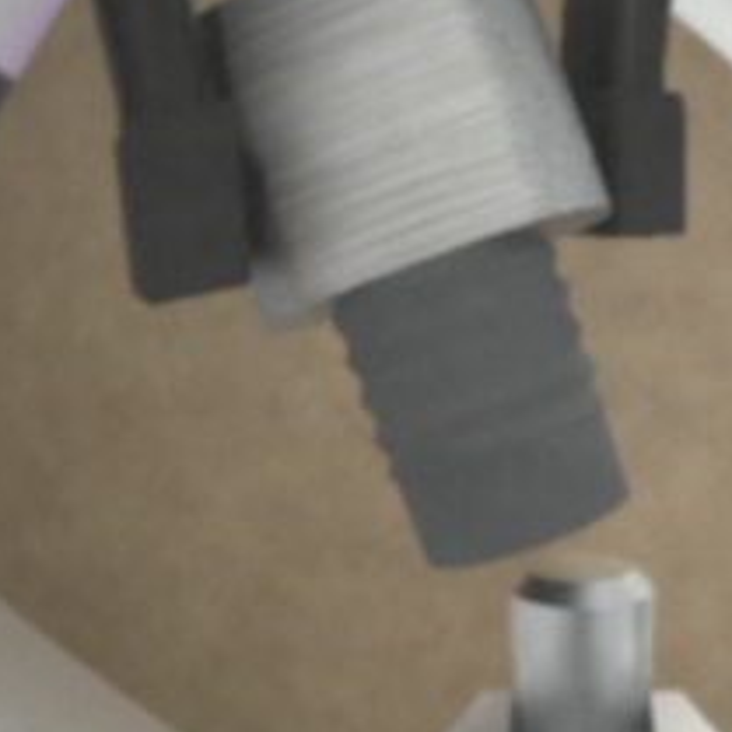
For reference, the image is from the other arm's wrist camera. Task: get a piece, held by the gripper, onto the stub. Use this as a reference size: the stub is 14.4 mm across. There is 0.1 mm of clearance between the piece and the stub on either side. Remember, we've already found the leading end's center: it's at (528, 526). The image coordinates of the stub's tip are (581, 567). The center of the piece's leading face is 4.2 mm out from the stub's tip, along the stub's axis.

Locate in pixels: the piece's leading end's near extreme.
(524, 553)
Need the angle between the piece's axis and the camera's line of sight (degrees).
78.5°
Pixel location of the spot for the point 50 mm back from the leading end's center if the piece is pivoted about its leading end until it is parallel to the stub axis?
(525, 24)
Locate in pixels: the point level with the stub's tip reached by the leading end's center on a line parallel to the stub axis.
(528, 566)
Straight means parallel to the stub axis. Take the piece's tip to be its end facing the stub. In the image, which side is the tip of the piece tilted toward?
Right
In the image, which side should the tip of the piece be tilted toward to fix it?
Left
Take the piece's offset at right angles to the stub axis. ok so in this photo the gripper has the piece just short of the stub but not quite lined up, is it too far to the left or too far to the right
too far to the left
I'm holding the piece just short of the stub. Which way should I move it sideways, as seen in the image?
Right.
